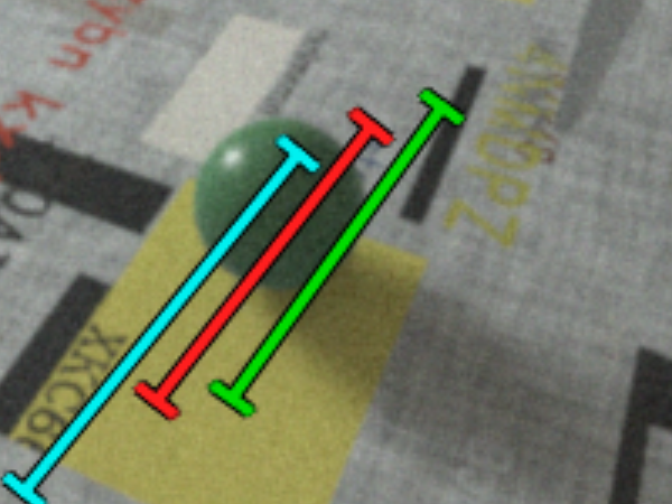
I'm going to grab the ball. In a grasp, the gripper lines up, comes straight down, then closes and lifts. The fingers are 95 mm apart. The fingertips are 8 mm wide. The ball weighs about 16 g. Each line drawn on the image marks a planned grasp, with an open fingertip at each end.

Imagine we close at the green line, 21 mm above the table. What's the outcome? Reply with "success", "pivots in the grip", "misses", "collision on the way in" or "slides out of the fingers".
slides out of the fingers
